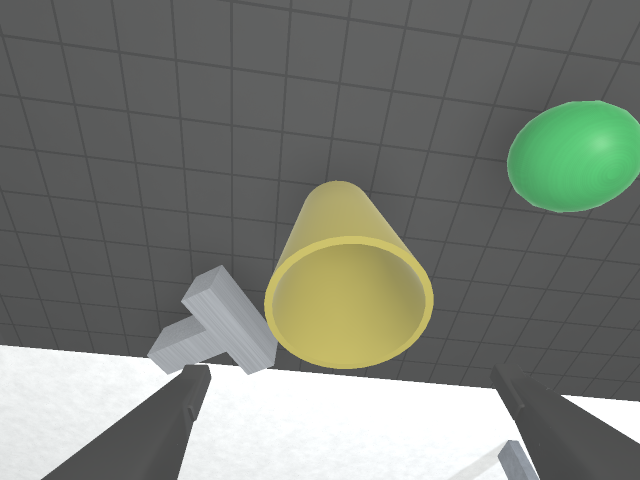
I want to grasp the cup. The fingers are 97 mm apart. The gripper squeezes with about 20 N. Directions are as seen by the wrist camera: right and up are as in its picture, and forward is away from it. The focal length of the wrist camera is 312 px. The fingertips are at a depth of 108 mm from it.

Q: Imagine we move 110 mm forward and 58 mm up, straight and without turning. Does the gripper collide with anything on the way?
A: Yes.

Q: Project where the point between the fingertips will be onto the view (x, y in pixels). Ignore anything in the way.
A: (335, 222)

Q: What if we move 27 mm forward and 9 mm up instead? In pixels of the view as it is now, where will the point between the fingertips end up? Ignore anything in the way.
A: (344, 322)

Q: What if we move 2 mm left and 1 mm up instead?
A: (345, 367)

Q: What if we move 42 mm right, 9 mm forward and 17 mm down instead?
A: (461, 405)

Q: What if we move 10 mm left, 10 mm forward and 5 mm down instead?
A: (322, 374)
